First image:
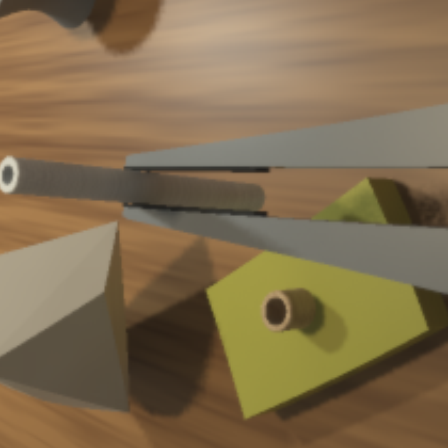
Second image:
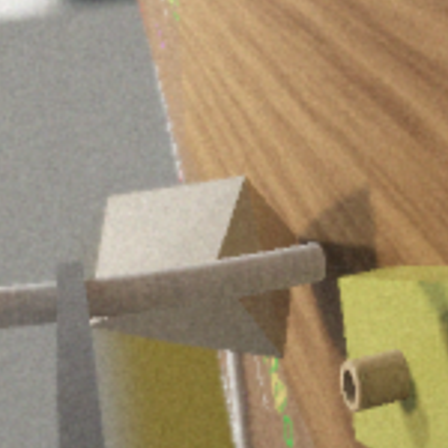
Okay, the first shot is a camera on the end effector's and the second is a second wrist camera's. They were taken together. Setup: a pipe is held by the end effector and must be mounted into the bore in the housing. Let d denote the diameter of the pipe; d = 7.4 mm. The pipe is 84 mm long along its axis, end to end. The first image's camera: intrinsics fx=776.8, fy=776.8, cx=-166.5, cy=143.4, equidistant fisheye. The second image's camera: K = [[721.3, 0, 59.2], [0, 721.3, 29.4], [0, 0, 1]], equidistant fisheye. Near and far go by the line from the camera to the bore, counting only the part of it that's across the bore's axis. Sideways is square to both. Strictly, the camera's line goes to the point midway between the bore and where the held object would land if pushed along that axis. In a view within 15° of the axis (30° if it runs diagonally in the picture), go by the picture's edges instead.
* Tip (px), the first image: (254, 197)
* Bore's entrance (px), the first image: (275, 311)
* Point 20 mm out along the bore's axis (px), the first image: (228, 317)
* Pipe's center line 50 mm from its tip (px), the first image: (126, 186)
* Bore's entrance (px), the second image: (349, 387)
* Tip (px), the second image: (318, 261)
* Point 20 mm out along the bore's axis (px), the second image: (256, 406)
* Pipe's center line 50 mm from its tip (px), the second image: (51, 302)
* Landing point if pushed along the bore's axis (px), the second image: (353, 254)
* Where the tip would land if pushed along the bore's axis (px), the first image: (270, 198)
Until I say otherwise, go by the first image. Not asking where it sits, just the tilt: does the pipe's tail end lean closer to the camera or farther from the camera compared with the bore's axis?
Closer
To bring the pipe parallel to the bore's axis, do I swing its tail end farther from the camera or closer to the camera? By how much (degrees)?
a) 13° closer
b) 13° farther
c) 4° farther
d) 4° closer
c
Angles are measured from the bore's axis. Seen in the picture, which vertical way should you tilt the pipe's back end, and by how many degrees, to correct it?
Down, 2°
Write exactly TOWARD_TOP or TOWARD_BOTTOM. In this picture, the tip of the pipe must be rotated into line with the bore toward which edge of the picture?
TOWARD_TOP
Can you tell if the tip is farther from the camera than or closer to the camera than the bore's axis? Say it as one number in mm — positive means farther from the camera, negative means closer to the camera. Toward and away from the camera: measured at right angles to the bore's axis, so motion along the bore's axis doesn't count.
+1.0
